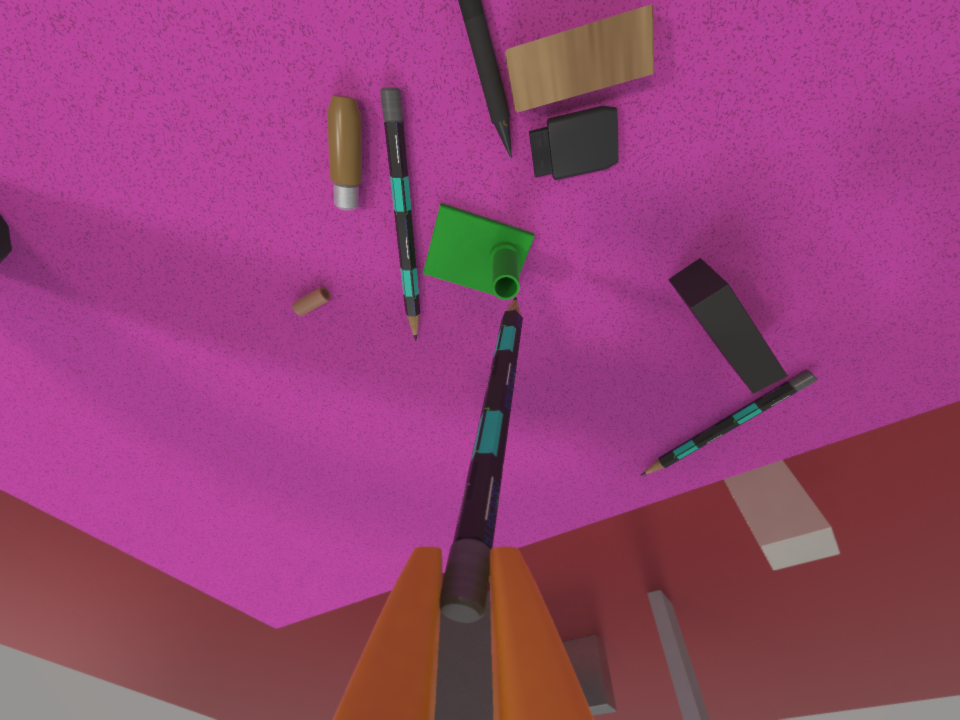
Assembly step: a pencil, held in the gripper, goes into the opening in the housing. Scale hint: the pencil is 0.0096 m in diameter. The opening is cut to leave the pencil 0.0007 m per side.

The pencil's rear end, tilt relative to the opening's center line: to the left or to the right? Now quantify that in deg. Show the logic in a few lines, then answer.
Leading end at (515, 297)
50 mm back along its center line: (505, 358)
If it were straight, that would be at (520, 358)
The difference has a component of 15.3 px to the left
At about 2.71 px/mm, that's 15.3 / 2.71 = 5.6 mm
Its rear end leans asin(5.6 / 50) = 6° that way, so its leading end points to the right
Final answer: 6° left

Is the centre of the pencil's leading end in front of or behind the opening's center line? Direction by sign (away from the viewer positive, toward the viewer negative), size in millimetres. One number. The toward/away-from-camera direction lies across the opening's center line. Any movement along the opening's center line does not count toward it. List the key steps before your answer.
Leading end at (515, 297), opening at (505, 287)
Gap along the axis ≈ 10.2 mm
Pushed straight in, it lands at (515, 288)
Its miss has a component of 1.4 px away from the viewer
Scale that way ≈ 1.88 px/mm
Offset = 1.4 / 1.88 = 0.7 mm
Final answer: 0.7
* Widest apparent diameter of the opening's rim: 22 px
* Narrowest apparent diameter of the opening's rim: 20 px
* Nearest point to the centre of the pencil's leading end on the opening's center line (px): (506, 296)
